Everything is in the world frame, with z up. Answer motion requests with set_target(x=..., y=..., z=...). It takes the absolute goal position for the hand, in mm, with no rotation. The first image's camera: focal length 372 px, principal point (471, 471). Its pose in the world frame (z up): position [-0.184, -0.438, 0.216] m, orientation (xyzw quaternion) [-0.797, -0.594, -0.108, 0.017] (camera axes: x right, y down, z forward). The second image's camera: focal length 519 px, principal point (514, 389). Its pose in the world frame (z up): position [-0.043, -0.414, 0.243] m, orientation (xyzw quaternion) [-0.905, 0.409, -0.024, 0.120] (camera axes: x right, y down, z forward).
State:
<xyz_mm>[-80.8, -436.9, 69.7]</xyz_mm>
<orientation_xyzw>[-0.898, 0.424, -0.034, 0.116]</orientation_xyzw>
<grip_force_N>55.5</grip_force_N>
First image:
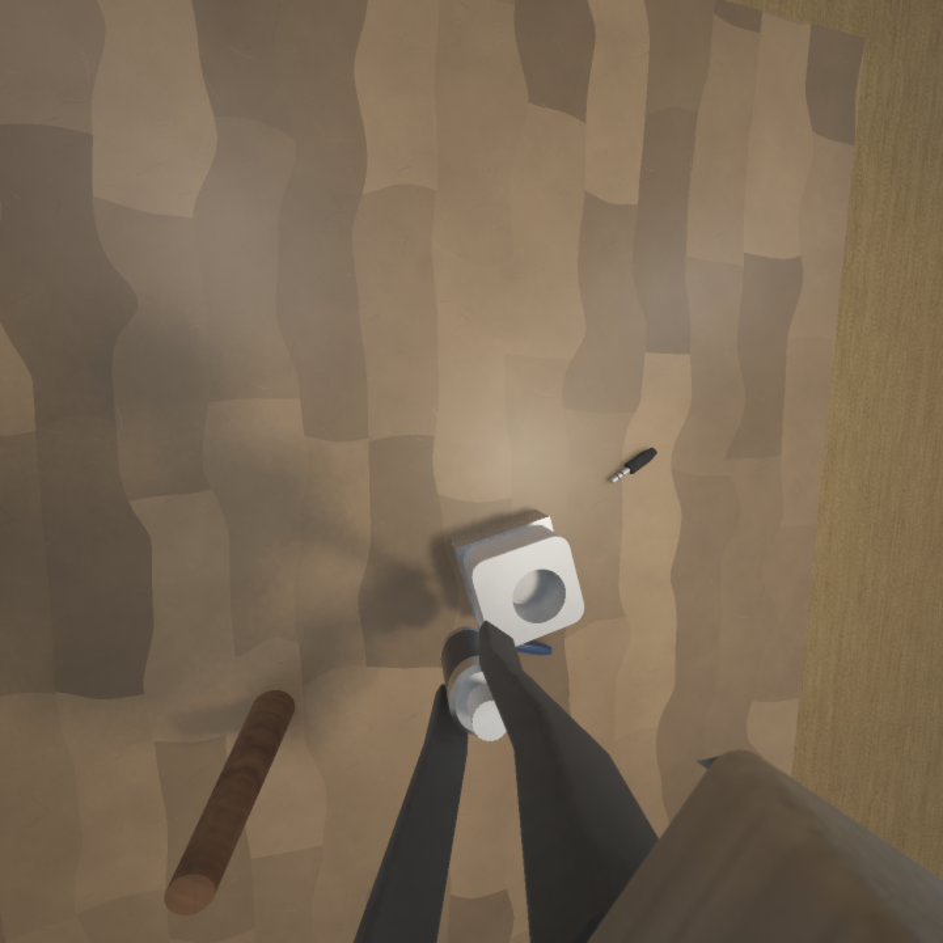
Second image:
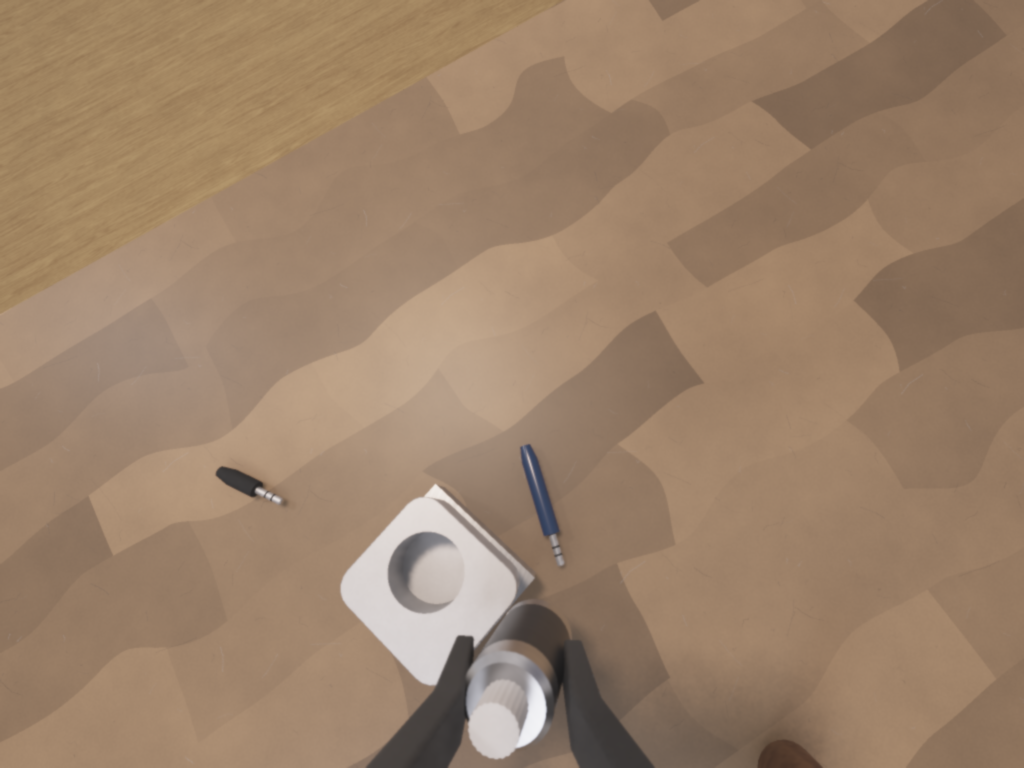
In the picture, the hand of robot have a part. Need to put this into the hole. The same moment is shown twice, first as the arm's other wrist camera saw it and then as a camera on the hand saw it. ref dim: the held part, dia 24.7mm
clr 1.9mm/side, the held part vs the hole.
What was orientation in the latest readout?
[-0.898, 0.424, -0.034, 0.116]
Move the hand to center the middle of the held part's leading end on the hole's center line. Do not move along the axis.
set_target(x=-92.7, y=-393.5, z=69.7)
